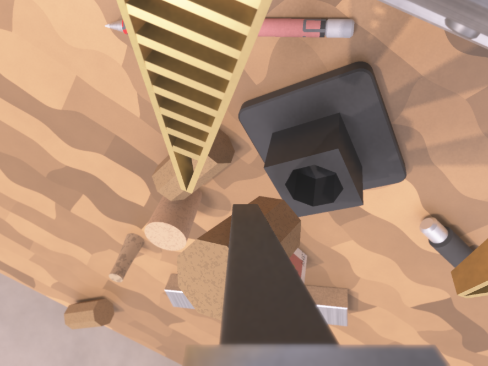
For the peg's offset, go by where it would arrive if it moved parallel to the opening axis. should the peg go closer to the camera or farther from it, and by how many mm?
farther from the camera, 7.9 mm
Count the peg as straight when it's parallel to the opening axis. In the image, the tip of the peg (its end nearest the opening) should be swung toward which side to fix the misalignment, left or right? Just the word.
left
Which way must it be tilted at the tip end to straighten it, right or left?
left
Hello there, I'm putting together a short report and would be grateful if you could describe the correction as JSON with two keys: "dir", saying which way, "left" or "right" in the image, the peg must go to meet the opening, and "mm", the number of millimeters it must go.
{"dir": "right", "mm": 15.8}
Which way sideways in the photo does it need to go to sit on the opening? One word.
right
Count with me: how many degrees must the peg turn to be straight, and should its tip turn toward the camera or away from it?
25.7 degrees, toward the camera.
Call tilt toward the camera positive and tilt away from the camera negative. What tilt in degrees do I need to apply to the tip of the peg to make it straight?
+25.7°
